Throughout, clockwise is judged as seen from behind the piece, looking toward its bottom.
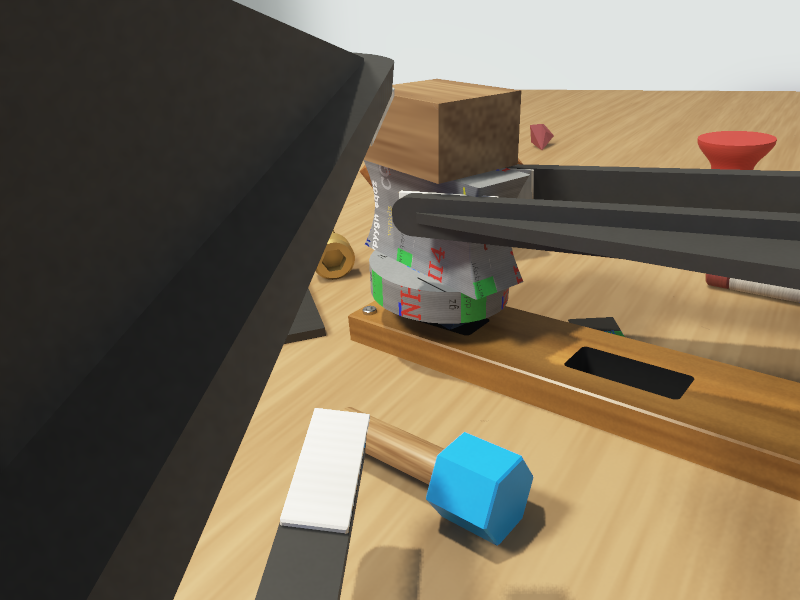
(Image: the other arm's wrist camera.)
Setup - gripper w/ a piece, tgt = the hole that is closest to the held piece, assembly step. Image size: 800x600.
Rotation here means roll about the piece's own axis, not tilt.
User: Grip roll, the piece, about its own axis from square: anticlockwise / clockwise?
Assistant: Clockwise
